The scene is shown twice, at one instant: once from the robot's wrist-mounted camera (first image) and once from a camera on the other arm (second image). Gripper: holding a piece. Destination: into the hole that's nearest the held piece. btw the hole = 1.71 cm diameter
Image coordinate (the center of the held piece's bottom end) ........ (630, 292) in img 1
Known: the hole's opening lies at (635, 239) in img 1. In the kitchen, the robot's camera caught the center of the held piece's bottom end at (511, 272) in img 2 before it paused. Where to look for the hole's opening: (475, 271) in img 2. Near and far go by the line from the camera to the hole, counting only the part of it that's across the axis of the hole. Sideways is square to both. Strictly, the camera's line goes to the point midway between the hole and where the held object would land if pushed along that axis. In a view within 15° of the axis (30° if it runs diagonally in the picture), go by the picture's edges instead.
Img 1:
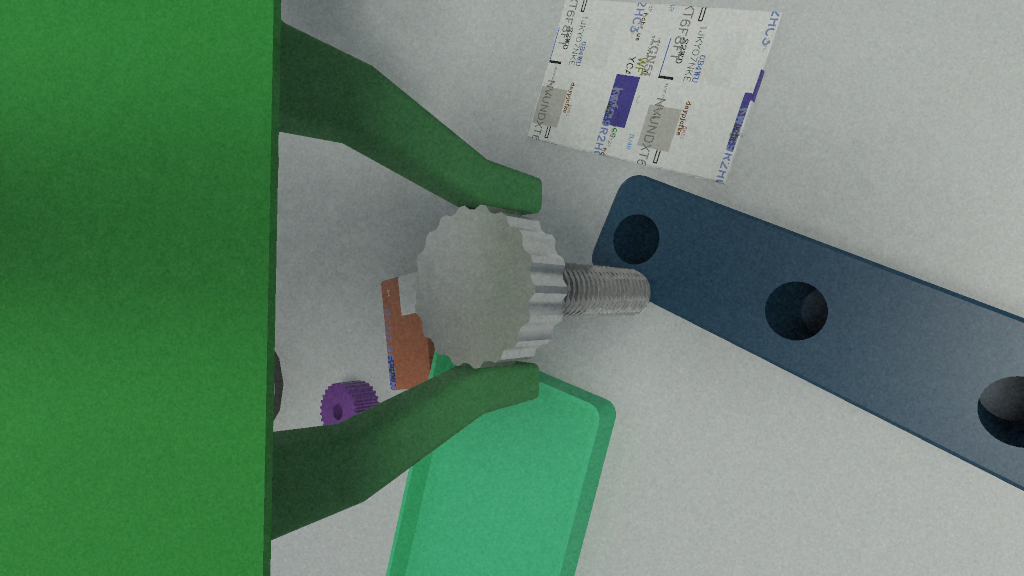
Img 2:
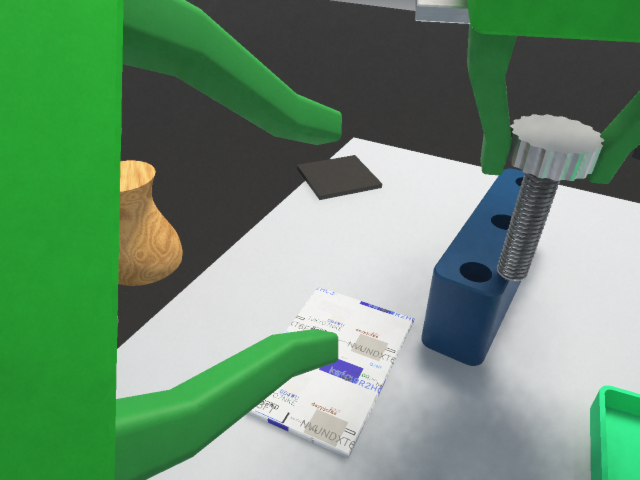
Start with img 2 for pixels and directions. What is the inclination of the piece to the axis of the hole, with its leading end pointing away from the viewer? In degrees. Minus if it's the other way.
1

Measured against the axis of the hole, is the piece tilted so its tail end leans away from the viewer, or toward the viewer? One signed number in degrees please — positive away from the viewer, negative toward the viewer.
-1

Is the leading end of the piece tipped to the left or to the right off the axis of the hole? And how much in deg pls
Left, 1°

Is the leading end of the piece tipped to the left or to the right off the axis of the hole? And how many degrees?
Left, 1°
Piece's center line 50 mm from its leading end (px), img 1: (544, 289)
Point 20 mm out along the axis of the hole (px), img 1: (607, 233)
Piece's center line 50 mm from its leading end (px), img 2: (537, 192)
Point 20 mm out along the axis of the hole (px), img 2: (483, 241)
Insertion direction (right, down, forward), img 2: [-0.01, 0.81, 0.59]
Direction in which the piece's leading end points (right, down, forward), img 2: [-0.02, 0.79, 0.61]
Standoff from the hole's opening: 2.2 mm
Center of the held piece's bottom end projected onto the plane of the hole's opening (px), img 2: (510, 275)
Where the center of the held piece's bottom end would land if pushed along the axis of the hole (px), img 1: (633, 292)
